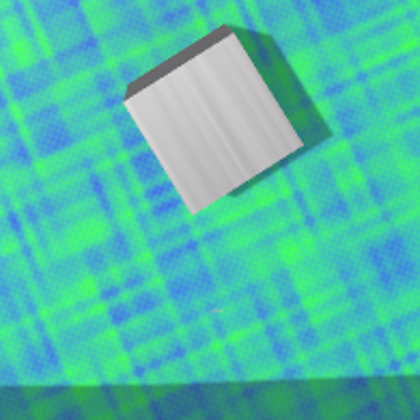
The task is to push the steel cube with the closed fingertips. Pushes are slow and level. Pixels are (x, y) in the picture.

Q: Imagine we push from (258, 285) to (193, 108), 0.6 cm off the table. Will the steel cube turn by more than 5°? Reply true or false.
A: true
